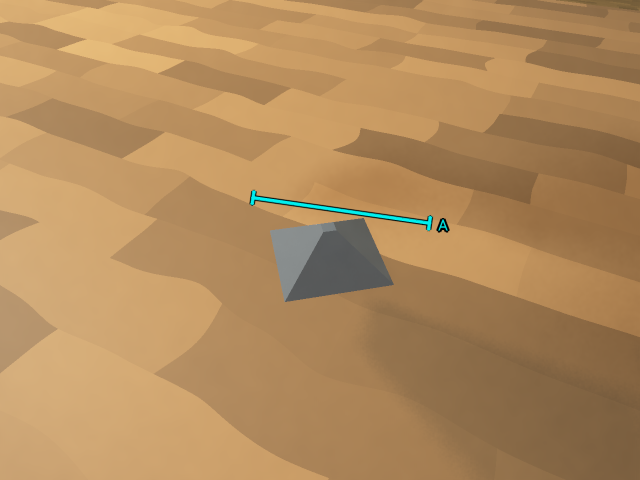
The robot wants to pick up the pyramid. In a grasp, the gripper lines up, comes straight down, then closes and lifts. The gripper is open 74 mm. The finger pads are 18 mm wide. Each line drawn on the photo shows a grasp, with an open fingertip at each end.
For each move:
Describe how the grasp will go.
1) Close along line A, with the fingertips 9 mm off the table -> It slips out of the fingers as they lift.
